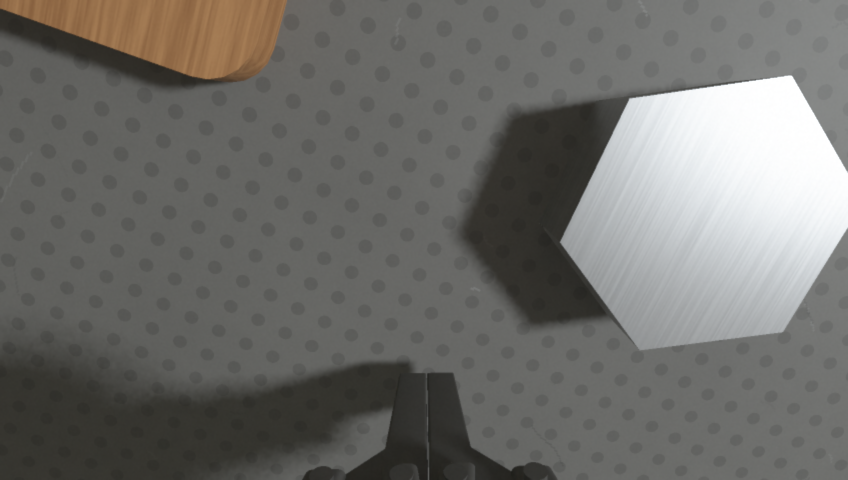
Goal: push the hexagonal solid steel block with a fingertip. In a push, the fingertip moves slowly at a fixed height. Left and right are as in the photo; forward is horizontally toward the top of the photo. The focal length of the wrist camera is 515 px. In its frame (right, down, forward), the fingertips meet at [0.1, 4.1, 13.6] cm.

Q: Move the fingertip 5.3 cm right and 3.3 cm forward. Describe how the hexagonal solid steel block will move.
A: It slides, and turns counterclockwise by about 15° (seen from above).
